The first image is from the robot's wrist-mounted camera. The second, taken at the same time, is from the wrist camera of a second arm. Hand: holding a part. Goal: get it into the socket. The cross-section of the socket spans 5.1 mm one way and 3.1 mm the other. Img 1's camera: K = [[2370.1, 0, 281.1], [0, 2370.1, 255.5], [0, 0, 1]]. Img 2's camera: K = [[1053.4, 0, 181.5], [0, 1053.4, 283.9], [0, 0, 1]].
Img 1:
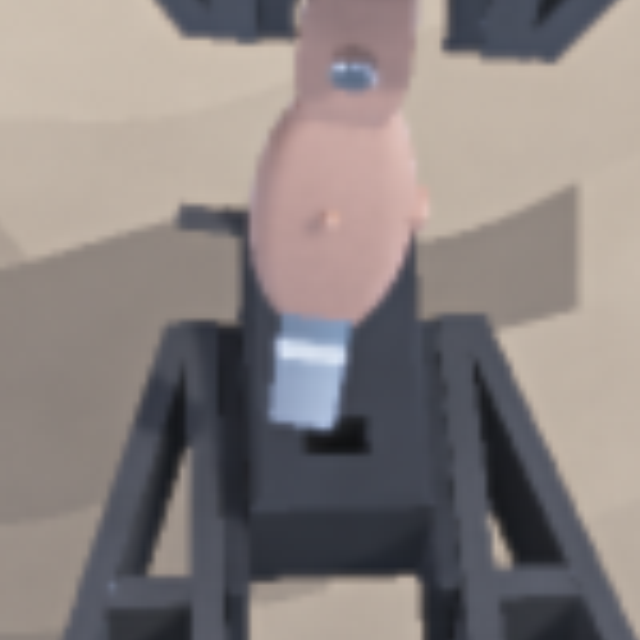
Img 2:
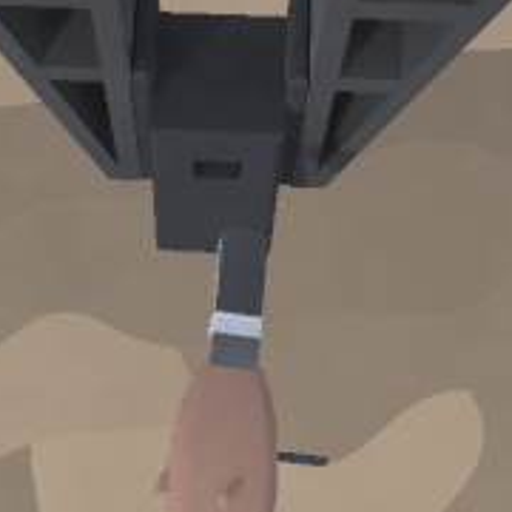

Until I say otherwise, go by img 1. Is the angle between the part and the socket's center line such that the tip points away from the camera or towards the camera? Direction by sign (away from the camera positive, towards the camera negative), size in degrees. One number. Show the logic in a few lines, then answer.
Tip at (302, 412)
30 mm back along its center line: (338, 164)
If it were straight, that would be at (319, 221)
The difference has a component of 60.8 px away from the camera
At about 14.12 px/mm, that's 60.8 / 14.12 = 4.3 mm
Its tail end leans asin(4.3 / 30) = 8° that way, so its tip points towards the camera
=> -8

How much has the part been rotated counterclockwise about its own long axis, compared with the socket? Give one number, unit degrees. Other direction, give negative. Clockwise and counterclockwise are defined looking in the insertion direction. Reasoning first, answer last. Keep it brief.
Across its tip, its midline runs from (277, 409) to (327, 416)
Matched to the socket, that would run from (277, 412) to (327, 412)
So it's rolled about 9° clockwise
=> -9

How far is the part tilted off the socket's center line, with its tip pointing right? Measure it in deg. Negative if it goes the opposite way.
-2

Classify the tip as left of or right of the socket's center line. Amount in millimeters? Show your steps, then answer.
Tip at (302, 412), socket at (336, 435)
Gap along the axis ≈ 9.1 mm
Pushed straight in, it lands at (298, 459)
Its miss has a component of 35.3 px left
Scale that way ≈ 13.05 px/mm
Offset = 35.3 / 13.05 = 2.7 mm
=> Left, 2.7 mm

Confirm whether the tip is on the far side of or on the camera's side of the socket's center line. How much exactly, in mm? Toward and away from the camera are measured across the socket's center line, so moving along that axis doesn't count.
Camera's side, 2.3 mm

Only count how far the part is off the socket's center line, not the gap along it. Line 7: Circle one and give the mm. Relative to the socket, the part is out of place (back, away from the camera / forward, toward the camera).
Forward, toward the camera, 2.3 mm
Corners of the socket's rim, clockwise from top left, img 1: (302, 417), (368, 416), (370, 453), (304, 455)
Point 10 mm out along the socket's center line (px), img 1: (342, 382)
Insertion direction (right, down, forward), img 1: [-0.03, 0.45, 0.89]
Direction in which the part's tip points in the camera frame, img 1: [-0.07, 0.57, 0.82]
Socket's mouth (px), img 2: (217, 169)
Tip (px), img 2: (243, 233)
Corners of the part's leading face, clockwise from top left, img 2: (227, 227), (263, 232), (259, 240), (224, 235)
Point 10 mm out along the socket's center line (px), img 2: (213, 249)
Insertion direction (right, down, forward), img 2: [0.06, -0.87, 0.48]
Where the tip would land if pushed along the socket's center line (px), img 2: (246, 160)

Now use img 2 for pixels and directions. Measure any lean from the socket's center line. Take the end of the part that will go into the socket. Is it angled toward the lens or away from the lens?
Toward the lens

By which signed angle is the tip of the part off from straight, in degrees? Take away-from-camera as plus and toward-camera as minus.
-8°
